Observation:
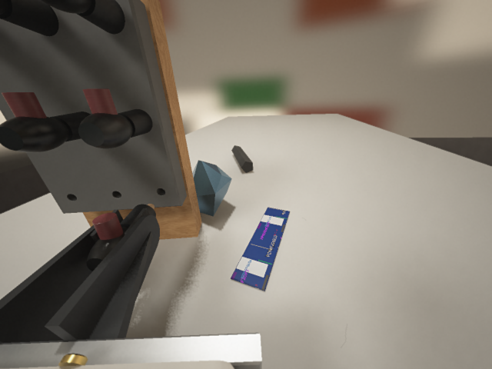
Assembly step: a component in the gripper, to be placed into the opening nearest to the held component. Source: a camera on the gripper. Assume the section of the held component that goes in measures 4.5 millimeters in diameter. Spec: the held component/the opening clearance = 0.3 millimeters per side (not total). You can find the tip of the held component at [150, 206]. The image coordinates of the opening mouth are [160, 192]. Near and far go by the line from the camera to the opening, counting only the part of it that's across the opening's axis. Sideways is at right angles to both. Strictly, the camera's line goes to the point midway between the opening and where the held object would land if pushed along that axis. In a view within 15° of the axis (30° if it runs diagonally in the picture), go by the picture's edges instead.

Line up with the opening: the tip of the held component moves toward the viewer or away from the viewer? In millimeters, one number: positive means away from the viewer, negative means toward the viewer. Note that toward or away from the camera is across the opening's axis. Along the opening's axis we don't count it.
-6
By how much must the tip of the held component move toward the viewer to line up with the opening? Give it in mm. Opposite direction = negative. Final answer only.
6
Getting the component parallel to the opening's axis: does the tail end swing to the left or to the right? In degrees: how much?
Unclear from this view: somewhere between 31° left and 8° right. A closer look or another angle would help.
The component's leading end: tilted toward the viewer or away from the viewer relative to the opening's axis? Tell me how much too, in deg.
Can't tell exactly from this view: probably between 24° toward and 24° away. A closer look or another angle would help.
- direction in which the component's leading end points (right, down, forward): [-0.03, -0.40, 0.91]
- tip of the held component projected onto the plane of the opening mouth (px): [156, 198]
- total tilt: 3°
